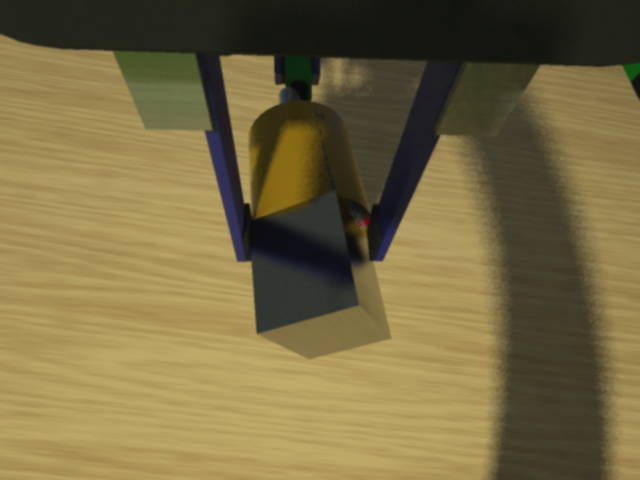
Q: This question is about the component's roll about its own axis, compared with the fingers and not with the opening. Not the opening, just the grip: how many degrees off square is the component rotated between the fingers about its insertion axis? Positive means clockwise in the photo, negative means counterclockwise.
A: -25.4°
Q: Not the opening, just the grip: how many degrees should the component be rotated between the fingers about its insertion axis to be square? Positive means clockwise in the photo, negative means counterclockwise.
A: 25.4°
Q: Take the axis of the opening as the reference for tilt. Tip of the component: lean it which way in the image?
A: Right
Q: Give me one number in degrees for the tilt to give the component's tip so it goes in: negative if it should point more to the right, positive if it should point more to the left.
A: -4.1°
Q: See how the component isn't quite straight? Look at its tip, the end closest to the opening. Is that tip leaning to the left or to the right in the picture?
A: Left
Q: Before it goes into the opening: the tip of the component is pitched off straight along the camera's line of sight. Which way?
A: Toward the lens
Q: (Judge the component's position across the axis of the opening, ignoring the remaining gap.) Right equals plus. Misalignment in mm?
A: -2.9 mm
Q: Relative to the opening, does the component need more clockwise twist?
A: Yes.
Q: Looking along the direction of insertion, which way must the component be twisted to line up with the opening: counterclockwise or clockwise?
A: clockwise
